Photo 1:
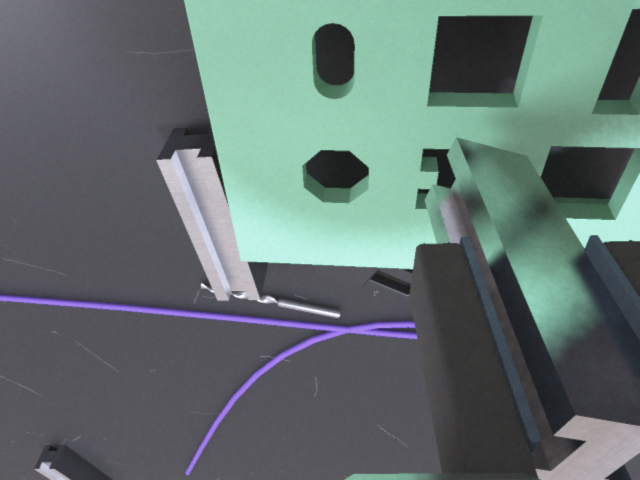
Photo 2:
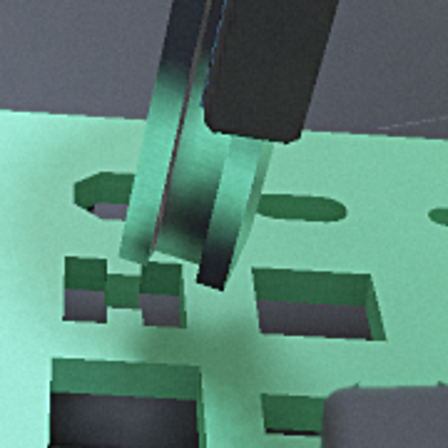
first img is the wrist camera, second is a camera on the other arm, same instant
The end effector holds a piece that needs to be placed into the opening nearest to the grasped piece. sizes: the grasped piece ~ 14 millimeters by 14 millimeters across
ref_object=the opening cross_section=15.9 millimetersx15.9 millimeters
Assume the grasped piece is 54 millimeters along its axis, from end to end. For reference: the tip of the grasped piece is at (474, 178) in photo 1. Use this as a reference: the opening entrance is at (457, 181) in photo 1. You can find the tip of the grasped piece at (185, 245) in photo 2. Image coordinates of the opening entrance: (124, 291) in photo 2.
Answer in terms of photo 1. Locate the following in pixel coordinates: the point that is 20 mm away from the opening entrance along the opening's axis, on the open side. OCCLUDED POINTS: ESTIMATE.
(468, 250)
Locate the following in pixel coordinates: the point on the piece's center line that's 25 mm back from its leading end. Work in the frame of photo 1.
(513, 270)
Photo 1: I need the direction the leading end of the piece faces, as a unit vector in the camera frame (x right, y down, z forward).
[0.00, -0.64, 0.77]
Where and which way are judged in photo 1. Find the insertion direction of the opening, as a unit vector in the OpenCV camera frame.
[0.09, -0.70, 0.70]
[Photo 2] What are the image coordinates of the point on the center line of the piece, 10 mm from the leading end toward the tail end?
(201, 180)
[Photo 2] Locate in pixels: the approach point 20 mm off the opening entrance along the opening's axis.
(137, 155)
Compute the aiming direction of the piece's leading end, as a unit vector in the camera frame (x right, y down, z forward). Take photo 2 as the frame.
[-0.17, 0.75, 0.64]
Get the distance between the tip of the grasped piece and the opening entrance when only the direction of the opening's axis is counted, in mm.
8.2
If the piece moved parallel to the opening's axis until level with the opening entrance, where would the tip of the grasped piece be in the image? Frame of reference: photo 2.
(179, 299)
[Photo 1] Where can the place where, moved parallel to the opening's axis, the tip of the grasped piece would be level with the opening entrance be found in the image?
(469, 152)
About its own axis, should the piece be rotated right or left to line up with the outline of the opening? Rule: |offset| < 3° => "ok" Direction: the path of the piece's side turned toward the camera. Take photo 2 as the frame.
Right
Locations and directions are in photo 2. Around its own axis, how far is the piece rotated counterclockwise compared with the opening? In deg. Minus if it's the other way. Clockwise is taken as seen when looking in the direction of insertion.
-17.3
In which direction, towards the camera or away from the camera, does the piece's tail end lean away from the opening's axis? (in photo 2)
Towards
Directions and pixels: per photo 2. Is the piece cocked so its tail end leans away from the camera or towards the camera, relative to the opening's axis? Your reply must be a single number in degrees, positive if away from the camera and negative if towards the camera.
-5.0
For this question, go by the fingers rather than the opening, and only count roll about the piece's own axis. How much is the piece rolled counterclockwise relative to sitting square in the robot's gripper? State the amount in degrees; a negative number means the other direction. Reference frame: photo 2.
-16.6
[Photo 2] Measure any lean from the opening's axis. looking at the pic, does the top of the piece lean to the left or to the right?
right
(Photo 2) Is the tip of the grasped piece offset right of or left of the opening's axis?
Right
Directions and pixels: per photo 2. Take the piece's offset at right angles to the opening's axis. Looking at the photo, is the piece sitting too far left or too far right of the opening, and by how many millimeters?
Too far right, 7.2 mm
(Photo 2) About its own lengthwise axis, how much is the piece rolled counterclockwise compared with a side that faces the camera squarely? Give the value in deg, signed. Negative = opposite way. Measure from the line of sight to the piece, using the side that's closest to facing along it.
-7.8
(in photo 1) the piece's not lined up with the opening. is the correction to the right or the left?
to the left
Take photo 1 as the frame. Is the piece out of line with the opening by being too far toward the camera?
Yes
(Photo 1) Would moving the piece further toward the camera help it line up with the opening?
No
